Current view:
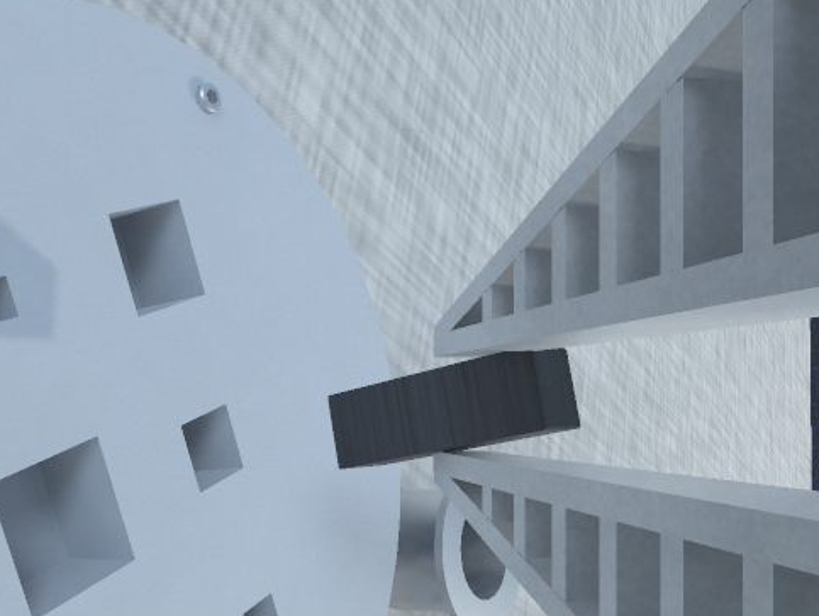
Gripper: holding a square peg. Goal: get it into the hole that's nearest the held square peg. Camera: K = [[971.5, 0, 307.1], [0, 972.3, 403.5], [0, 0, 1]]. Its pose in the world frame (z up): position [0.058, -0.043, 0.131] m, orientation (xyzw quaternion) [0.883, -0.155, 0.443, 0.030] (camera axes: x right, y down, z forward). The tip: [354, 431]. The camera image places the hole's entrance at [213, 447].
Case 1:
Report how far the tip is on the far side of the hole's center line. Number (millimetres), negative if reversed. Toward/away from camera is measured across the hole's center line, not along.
-0.2

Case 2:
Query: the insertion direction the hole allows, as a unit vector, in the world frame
[0.00, 0.00, -1.00]

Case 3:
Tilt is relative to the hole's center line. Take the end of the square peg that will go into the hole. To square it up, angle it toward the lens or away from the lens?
Toward the lens

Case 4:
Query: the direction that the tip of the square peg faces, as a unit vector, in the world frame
[0.00, -0.11, -0.99]

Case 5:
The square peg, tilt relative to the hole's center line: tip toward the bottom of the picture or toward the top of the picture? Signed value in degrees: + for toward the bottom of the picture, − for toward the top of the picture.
+6

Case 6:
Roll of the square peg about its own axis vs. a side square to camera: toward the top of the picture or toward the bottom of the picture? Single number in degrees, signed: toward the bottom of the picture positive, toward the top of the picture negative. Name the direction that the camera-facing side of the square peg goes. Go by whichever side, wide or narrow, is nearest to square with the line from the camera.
-6

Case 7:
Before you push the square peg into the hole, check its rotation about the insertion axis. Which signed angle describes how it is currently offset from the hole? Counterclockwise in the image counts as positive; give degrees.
-17°

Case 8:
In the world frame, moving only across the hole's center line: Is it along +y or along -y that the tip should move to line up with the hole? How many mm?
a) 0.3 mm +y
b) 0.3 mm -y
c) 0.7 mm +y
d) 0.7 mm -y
d

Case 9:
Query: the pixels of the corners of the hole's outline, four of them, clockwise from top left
[180, 425], [225, 403], [243, 467], [200, 492]

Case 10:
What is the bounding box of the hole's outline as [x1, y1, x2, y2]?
[180, 403, 243, 492]

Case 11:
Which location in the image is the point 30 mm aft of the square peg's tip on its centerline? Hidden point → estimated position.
[533, 392]

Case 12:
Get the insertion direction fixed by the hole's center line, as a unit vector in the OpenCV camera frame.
[-0.79, 0.09, 0.61]

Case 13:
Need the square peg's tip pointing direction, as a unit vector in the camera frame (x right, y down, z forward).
[-0.76, 0.19, 0.62]

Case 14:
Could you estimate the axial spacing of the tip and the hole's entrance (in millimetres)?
29.3 mm

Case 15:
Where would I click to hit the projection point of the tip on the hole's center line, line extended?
[355, 436]

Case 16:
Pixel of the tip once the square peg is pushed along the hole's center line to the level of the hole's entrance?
[212, 443]
